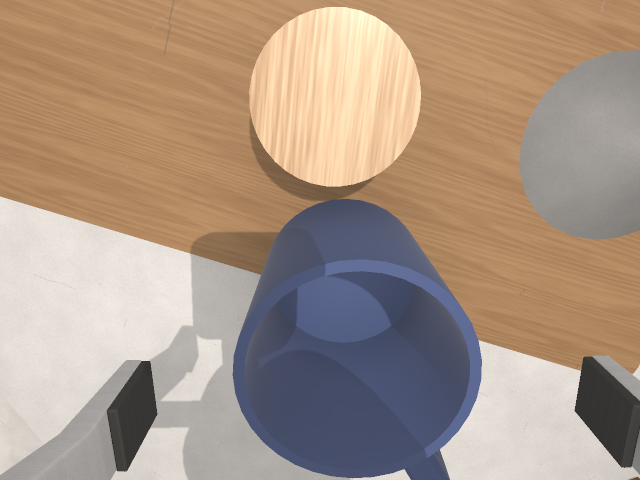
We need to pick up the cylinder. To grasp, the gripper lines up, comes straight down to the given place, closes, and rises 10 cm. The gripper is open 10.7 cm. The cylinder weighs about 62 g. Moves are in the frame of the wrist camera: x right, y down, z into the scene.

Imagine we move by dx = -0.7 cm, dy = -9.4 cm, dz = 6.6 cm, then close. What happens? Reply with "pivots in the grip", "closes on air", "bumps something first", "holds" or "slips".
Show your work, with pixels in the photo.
Open fingertips: [196, 96] and [466, 92]
Their height above the table: 1.6 cm
Way in: clear.
The fingers overlap it by 1.9 cm from their tips.
Width at the pads: 6.0 cm
Once gripped, the pads press on it head-on.
Weight: about 62 g
Center of mass: [333, 101], 0.3 cm horizontally from the middle of where it's gripped
The pads can hold that.
Answer: holds

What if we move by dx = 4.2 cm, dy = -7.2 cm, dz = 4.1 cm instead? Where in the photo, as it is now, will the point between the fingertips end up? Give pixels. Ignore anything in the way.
[476, 138]

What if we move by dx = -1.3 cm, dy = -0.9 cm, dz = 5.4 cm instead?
[315, 315]

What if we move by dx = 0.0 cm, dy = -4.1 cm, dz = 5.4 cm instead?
[351, 228]

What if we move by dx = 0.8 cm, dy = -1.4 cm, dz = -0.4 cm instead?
[400, 331]

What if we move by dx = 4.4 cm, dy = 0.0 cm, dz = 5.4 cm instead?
[470, 339]

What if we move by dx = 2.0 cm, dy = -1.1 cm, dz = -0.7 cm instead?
[451, 347]

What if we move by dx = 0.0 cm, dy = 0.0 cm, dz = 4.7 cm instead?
[352, 343]
